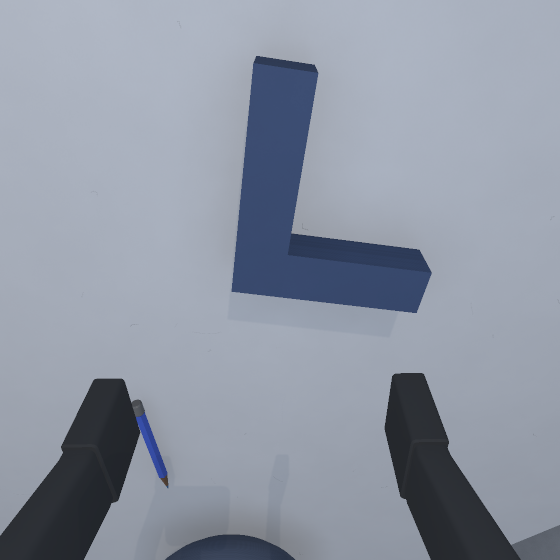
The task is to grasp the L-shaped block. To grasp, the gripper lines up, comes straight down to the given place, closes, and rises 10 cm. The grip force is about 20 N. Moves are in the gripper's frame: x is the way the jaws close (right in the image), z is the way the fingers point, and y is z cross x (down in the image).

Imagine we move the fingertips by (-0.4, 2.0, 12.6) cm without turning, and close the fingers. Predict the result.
A finger hits the L-shaped block on the way in.

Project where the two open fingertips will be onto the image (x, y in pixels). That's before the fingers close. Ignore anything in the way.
(195, 260) and (334, 257)

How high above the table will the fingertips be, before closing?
1.8 cm

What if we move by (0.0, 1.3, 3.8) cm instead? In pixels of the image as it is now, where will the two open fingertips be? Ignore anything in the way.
(166, 355) and (365, 351)

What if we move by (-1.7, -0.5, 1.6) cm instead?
(94, 361) and (329, 356)

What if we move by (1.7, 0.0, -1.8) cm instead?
(173, 456) and (461, 452)

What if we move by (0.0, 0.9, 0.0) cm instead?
(139, 425) and (384, 421)

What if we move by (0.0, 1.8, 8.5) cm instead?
(188, 299) and (349, 295)

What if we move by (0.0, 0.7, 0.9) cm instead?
(144, 399) and (380, 395)
